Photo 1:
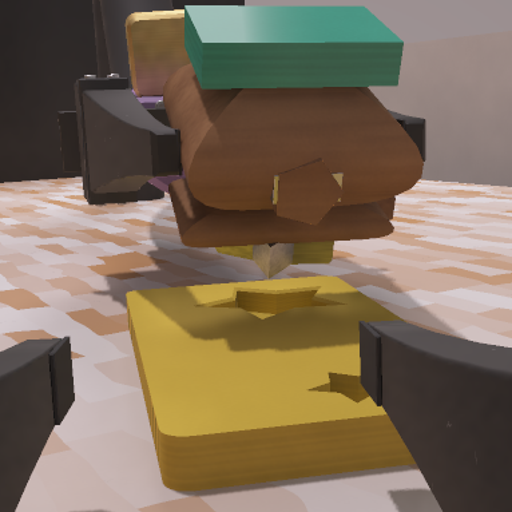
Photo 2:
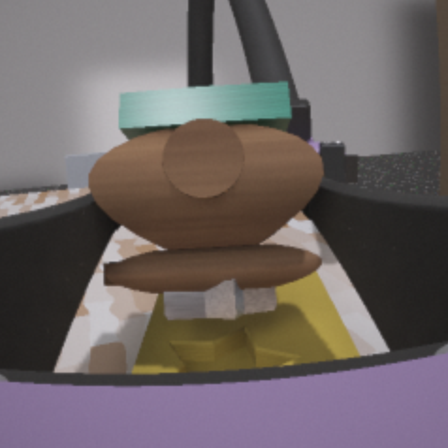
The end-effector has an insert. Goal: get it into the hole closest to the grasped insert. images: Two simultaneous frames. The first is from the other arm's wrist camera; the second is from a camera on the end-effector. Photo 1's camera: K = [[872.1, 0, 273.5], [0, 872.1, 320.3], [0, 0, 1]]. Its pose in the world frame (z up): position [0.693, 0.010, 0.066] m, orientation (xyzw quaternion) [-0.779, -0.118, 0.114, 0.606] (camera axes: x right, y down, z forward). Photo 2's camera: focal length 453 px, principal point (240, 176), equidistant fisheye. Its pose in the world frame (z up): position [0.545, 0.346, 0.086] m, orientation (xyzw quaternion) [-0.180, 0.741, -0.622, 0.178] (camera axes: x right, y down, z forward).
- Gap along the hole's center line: 15.2 mm
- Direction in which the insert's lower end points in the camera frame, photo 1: [-0.06, 0.83, 0.56]
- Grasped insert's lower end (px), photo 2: (218, 313)
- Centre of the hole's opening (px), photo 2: (224, 361)
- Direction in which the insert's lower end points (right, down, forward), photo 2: [0.07, 0.98, -0.19]

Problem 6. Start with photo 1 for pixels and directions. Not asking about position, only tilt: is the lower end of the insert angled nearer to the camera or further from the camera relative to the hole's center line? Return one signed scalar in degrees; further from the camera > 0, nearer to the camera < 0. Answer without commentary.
20

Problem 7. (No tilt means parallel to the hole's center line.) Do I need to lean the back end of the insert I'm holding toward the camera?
No.
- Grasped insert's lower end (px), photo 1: (275, 249)
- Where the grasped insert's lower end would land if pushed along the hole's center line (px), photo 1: (276, 301)
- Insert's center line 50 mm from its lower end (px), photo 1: (286, 78)
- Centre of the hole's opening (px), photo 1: (271, 299)

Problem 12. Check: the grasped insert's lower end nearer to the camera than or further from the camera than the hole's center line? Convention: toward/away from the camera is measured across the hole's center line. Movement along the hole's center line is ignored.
Nearer
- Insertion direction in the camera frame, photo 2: [0.04, 0.99, 0.16]
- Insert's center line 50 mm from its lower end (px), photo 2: (208, 148)

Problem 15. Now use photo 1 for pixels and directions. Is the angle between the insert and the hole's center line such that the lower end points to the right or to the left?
Left

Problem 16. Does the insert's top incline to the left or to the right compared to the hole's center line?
Right
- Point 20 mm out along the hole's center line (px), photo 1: (269, 232)
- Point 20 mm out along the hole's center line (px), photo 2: (220, 302)
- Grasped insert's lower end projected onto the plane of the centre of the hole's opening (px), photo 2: (221, 356)

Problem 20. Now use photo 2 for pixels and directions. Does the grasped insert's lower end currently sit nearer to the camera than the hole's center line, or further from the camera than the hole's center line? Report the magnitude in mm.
Further, 2.5 mm

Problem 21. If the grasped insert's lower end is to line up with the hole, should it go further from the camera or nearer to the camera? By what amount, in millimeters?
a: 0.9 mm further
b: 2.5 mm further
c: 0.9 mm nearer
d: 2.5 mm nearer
d
